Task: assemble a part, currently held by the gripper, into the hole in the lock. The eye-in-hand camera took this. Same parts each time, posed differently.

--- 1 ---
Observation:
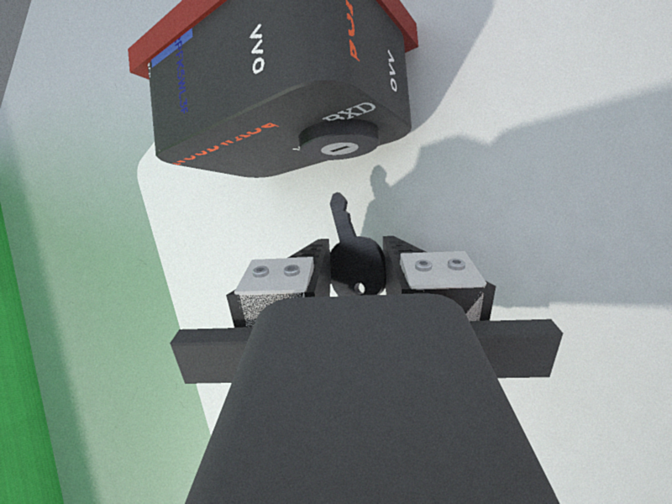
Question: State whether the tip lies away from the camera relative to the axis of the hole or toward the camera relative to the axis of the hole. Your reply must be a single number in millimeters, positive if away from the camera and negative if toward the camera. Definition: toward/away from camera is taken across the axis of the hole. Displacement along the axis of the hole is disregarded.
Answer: 10
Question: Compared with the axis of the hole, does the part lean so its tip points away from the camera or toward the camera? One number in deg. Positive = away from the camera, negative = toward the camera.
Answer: 6
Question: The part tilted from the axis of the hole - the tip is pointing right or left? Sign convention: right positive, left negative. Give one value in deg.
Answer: -9
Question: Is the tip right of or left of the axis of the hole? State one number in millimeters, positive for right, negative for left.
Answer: -3
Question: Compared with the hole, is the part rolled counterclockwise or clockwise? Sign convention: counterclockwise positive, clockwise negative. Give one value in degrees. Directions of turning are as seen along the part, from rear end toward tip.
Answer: 0
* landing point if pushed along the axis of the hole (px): (333, 157)
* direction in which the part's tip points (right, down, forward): [-0.25, -0.96, 0.12]

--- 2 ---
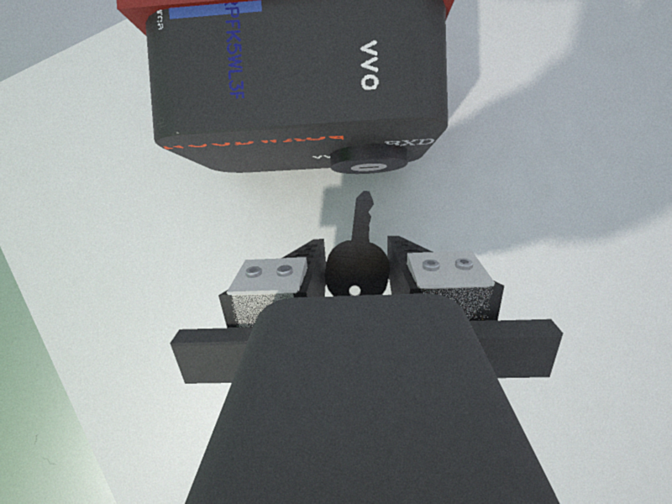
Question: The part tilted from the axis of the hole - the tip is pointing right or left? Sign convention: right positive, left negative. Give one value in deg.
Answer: 9
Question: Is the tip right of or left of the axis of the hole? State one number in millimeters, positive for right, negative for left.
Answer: -1
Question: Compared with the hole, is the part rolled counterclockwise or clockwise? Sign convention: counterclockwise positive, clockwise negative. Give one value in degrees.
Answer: 0
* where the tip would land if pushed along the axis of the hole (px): (365, 167)
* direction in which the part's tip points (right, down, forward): [0.11, -0.99, -0.06]

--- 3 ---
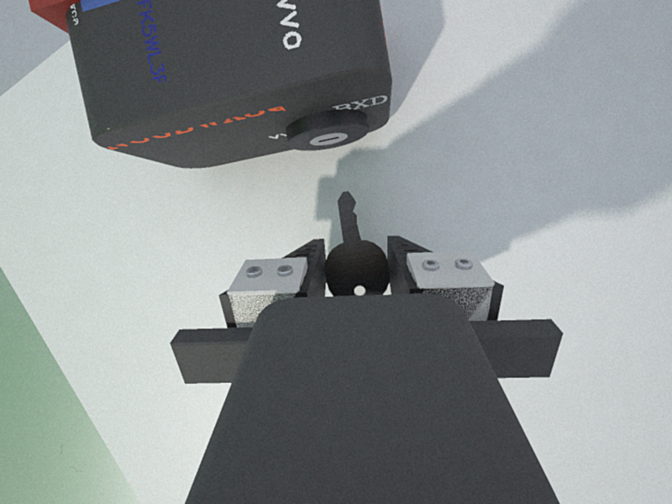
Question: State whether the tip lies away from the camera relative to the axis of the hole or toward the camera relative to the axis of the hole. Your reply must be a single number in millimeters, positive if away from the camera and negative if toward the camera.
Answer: 7
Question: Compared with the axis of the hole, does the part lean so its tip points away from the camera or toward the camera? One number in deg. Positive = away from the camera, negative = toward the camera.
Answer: 1
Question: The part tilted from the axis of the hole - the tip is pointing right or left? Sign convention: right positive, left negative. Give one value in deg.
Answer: 2
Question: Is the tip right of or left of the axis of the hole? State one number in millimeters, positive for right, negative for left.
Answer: 3
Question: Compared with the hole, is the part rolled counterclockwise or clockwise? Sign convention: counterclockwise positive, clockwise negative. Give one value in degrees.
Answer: -5
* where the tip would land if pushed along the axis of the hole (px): (337, 143)
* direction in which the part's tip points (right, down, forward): [-0.14, -0.99, -0.05]

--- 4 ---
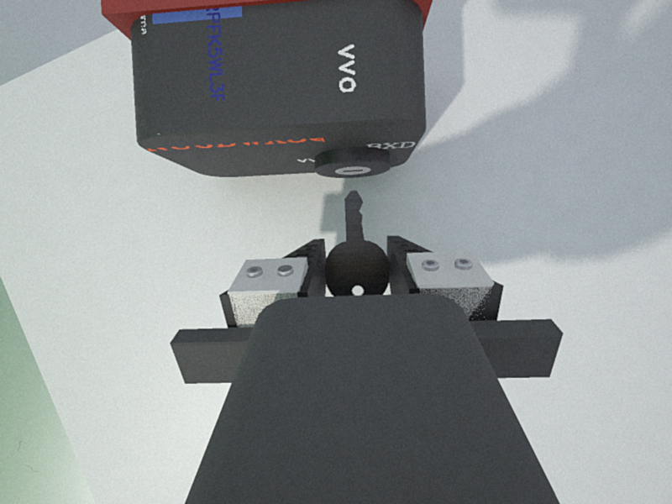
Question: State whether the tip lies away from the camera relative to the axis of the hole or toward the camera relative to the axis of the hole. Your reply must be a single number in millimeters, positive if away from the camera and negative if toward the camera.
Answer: 0
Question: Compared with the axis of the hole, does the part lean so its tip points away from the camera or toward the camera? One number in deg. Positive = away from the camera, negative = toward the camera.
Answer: 0
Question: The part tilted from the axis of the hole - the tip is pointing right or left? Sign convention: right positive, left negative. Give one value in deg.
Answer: 0
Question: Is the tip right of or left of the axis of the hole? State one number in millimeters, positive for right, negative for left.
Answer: 0
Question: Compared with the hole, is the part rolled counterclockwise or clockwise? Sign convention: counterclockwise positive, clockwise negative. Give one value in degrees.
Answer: 0
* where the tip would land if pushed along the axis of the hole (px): (352, 170)
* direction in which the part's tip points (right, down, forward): [-0.04, -1.00, -0.02]
